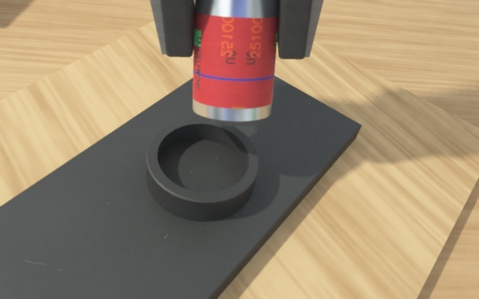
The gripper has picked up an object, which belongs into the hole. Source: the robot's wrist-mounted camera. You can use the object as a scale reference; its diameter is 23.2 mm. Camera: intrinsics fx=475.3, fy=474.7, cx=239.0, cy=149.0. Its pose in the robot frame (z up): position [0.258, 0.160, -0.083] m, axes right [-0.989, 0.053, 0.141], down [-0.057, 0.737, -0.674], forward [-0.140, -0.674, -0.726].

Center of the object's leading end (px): (231, 116)
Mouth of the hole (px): (203, 155)
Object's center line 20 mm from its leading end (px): (235, 48)
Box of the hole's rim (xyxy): [157, 123, 249, 192]
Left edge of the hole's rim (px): (158, 148)
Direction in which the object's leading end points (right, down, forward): [-0.05, 0.94, 0.34]

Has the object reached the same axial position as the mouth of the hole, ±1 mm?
No
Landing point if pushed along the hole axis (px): (227, 141)

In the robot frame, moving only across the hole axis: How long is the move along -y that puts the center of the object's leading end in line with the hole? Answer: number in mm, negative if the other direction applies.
-7

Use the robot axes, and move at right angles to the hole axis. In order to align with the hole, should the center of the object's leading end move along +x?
Yes

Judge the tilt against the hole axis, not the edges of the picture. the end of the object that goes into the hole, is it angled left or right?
right

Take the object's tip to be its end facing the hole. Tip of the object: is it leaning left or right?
Right.

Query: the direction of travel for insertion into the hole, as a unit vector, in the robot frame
[0.00, 0.00, -1.00]

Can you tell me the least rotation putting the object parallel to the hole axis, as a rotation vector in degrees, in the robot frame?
[-27, -3, 0]

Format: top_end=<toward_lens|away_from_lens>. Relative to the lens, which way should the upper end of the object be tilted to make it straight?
top_end=toward_lens

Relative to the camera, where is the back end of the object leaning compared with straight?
Away from the camera

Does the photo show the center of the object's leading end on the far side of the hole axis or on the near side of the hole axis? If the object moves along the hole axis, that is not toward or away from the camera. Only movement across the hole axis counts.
Far side

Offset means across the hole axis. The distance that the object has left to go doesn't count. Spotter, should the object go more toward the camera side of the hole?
Yes

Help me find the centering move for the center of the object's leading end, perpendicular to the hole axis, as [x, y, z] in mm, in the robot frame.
[7.4, 6.6, 0.0]
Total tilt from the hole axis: 27°
